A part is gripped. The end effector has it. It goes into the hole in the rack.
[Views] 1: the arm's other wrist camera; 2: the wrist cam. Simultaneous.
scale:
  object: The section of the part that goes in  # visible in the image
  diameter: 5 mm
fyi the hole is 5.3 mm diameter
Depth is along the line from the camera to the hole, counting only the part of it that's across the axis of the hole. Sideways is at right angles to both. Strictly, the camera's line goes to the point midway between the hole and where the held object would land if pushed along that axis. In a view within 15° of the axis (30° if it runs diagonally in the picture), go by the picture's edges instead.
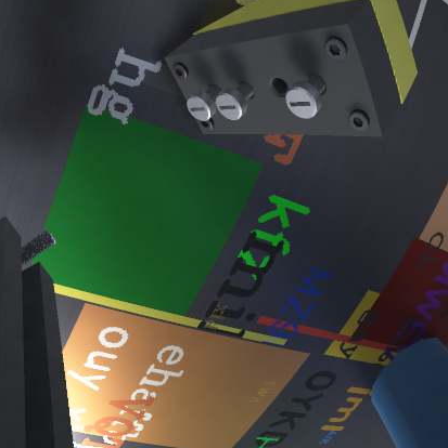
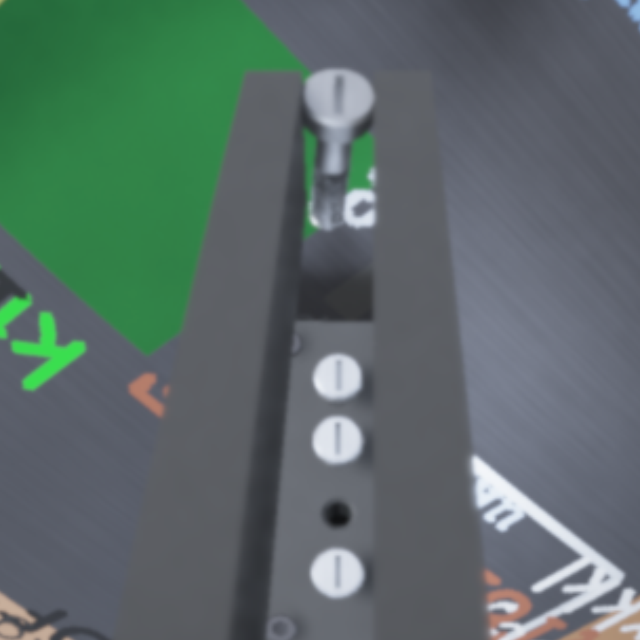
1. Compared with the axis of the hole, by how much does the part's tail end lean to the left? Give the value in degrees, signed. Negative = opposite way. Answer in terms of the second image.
-4
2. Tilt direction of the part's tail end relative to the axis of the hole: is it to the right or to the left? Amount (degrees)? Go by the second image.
4° right
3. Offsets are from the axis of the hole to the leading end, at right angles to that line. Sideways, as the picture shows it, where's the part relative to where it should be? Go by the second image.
Too far left
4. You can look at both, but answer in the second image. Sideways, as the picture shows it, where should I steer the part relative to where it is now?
Further right
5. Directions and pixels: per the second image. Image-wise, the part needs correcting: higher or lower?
Lower
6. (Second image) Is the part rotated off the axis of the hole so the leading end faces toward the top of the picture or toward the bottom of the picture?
Down
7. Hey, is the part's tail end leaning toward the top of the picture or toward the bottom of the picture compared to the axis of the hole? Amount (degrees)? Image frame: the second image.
7° up
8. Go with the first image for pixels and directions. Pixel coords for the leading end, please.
(51, 236)
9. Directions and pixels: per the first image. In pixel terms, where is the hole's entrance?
(278, 87)
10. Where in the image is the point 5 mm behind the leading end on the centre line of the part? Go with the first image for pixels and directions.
(36, 246)
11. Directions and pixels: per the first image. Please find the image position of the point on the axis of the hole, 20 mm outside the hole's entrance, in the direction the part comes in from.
(244, 124)
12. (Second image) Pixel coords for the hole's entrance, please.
(338, 513)
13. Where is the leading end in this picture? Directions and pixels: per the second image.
(327, 215)
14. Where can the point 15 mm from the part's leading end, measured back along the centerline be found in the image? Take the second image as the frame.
(333, 150)
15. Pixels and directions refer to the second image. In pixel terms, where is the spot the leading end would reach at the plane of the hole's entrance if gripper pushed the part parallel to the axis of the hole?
(335, 374)
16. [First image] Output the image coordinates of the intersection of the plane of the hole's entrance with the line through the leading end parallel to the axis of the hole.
(209, 95)
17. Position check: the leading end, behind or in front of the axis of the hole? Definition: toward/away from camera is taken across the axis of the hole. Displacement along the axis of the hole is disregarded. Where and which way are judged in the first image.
Behind
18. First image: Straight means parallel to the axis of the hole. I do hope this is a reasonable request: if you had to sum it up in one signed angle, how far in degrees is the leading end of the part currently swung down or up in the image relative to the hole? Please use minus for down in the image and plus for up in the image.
-7°
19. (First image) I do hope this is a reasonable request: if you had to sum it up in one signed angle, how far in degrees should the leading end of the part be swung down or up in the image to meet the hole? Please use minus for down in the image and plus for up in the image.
+7°
